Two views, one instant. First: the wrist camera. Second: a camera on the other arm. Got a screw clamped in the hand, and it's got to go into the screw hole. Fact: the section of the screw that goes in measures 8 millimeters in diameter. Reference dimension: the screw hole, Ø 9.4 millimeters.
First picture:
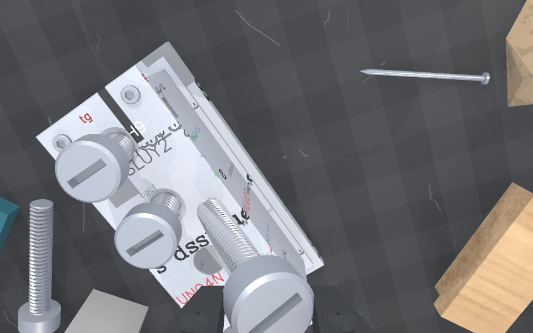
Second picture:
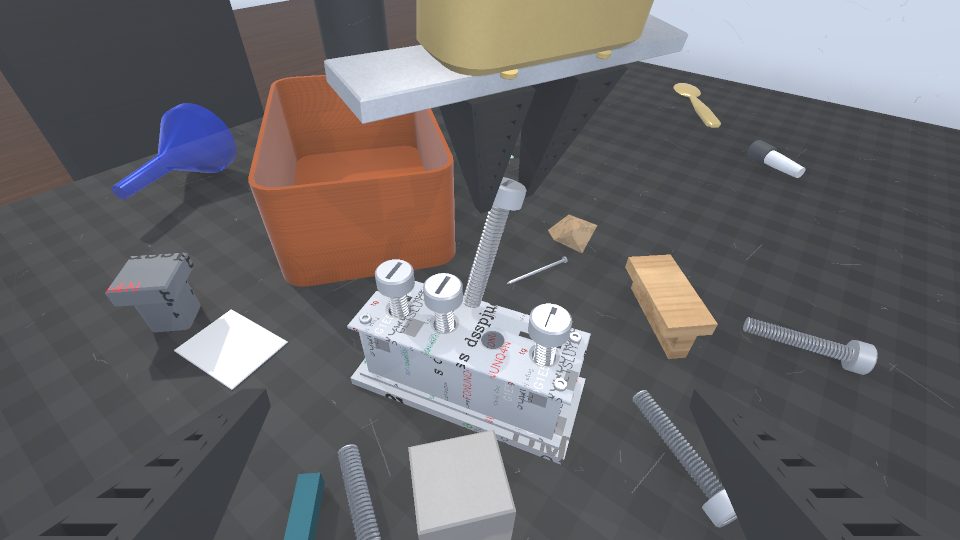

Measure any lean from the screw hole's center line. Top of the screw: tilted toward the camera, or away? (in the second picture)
Away
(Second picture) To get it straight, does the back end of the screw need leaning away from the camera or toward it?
Toward the camera
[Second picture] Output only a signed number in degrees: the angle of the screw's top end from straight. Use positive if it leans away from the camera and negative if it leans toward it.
14
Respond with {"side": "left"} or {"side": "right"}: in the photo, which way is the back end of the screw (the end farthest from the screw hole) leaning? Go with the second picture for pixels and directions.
{"side": "right"}
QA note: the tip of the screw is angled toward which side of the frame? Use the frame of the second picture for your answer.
Left
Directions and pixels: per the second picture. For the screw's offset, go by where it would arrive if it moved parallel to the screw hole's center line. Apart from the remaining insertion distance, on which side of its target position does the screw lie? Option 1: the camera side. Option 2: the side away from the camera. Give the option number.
2
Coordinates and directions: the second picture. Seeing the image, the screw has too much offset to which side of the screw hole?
The left
